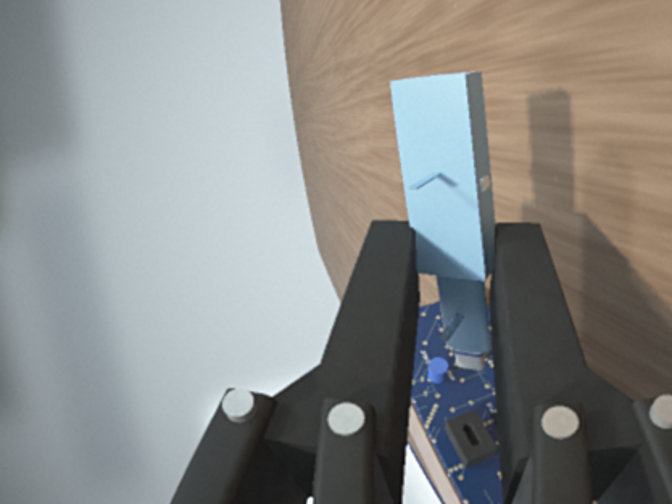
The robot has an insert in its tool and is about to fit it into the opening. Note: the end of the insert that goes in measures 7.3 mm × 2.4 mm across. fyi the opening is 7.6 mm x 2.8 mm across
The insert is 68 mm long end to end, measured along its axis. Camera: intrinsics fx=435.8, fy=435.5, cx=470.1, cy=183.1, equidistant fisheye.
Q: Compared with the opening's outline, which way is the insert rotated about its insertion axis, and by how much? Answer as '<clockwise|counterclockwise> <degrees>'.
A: counterclockwise 42.0

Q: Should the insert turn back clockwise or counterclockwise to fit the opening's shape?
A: clockwise

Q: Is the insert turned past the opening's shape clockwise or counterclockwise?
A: counterclockwise

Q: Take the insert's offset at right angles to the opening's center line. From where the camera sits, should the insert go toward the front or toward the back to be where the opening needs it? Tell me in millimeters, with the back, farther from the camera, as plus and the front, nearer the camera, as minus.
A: -6.6 mm

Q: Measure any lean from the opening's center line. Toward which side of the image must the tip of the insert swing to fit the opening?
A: Left

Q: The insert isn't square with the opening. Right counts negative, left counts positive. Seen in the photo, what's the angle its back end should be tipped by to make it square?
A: -14.2°

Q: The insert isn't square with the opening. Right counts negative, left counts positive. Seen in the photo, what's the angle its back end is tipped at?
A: 14.2°

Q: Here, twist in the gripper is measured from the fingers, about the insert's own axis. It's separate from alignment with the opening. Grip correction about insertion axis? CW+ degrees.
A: -23.0°

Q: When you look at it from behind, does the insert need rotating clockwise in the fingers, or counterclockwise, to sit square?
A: counterclockwise

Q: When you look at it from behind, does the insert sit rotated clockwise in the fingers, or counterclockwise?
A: clockwise

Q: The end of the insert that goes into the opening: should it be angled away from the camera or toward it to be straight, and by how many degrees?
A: Away from the camera, 18.1°

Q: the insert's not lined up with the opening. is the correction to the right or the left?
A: to the right

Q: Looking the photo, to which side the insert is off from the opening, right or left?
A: Left

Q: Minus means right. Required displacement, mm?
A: -4.1 mm
